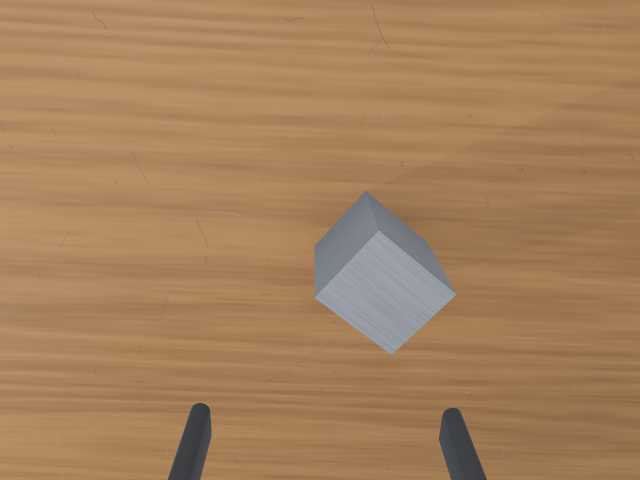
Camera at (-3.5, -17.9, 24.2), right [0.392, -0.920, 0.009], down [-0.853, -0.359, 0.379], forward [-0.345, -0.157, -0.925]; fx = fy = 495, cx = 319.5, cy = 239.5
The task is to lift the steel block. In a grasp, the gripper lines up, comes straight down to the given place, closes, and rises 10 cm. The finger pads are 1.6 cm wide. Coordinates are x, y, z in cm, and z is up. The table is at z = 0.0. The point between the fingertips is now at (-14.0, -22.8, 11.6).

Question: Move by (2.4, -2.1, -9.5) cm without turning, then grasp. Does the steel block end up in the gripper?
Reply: Yes

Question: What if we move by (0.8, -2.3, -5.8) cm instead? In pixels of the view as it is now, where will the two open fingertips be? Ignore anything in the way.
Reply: (293, 325) and (463, 329)

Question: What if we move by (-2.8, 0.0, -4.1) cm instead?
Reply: (209, 397) and (385, 401)

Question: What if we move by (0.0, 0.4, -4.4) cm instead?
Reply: (223, 338) and (406, 342)

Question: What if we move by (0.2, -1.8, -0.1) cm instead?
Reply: (265, 428) and (489, 432)

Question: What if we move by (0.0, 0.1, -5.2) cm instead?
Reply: (233, 329) and (408, 333)
